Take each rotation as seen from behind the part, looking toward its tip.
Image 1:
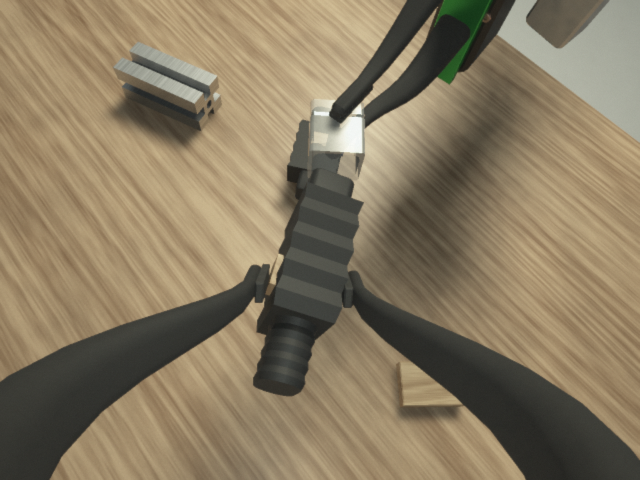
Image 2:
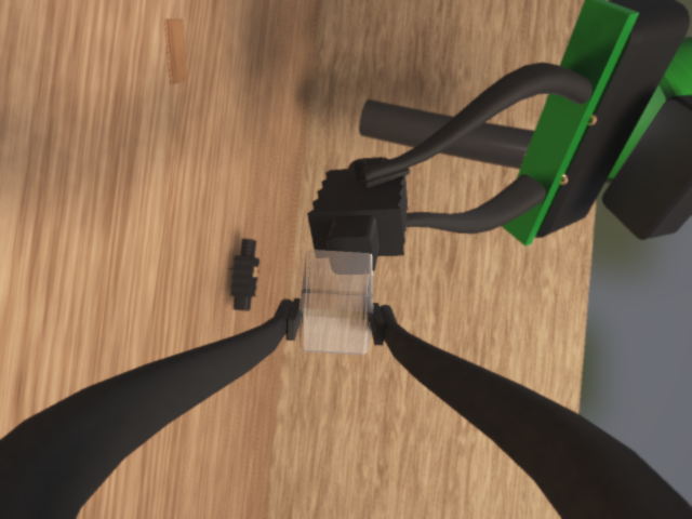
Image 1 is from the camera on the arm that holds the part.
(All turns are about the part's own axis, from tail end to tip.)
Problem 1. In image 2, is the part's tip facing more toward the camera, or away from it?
Toward
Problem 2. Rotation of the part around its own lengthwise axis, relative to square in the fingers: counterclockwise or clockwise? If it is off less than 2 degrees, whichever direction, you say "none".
Clockwise
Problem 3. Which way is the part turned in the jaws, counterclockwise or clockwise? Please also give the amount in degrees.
12.7 degrees clockwise
